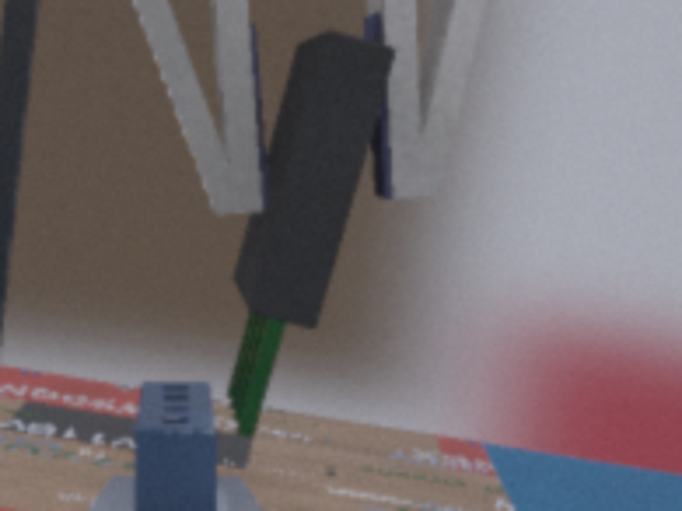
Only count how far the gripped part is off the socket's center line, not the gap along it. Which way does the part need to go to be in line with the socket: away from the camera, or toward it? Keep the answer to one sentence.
It needs to go away from the camera.
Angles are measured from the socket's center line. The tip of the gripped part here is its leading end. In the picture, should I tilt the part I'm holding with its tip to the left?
No
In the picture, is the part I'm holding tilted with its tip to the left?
Yes
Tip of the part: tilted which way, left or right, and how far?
15° to the left
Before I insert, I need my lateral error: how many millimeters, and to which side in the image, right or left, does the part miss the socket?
6.1 mm, right
